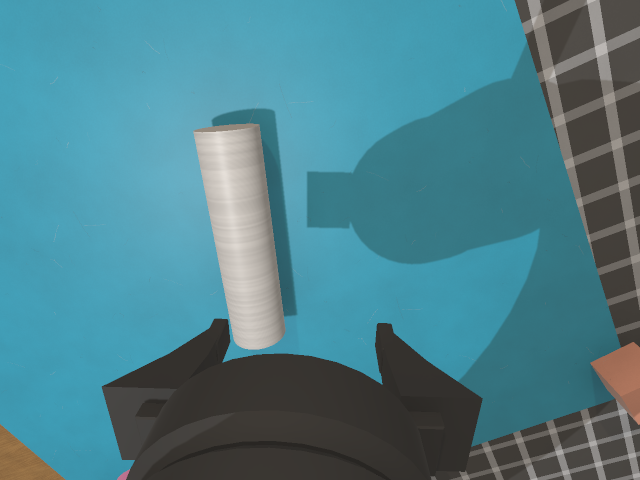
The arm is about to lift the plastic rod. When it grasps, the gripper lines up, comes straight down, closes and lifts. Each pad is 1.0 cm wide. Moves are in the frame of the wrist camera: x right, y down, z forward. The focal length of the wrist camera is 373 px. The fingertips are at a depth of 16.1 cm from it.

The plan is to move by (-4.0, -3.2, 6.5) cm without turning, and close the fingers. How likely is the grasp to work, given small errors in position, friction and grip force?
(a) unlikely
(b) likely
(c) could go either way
a

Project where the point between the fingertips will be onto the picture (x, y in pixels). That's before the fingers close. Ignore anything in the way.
(242, 252)

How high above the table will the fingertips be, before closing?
3.2 cm

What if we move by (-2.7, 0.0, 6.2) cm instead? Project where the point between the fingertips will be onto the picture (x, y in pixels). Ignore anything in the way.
(262, 306)

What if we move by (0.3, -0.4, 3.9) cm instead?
(311, 307)
